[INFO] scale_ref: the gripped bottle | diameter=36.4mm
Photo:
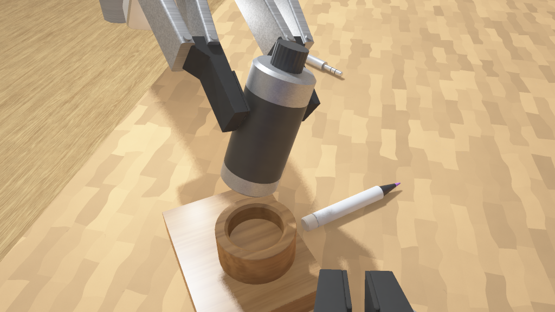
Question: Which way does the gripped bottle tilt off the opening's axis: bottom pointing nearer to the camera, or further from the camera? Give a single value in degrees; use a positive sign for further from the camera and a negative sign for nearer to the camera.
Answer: -10
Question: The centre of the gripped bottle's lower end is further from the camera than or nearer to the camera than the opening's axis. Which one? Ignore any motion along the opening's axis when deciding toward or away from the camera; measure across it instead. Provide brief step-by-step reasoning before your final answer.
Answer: Bottom at [248, 181], opening at [255, 225]
Gap along the axis ≈ 33.9 mm
Pushed straight in, it lands at [250, 218]
Its miss has a component of 8.2 px further from the camera
Scale that way ≈ 1.13 px/mm
Offset = 8.2 / 1.13 = 7.3 mm
Final answer: further
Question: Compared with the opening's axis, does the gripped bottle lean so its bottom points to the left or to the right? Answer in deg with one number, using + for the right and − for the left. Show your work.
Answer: Bottom at [248, 181]
50 mm back along its center line: [271, 110]
If it were straight, that would be at [243, 114]
The difference has a component of 28.6 px to the right
At about 1.8 px/mm, that's 28.6 / 1.8 = 15.9 mm
Its top leans asin(15.9 / 50) = 19° that way, so its bottom points to the left
Final answer: -19
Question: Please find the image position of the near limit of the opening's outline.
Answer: [257, 248]
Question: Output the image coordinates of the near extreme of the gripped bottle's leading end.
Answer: [250, 196]
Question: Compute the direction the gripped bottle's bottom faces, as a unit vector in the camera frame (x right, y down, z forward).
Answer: [-0.30, 0.84, 0.45]
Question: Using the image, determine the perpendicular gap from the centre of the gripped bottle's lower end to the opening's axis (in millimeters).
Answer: 7.9 mm
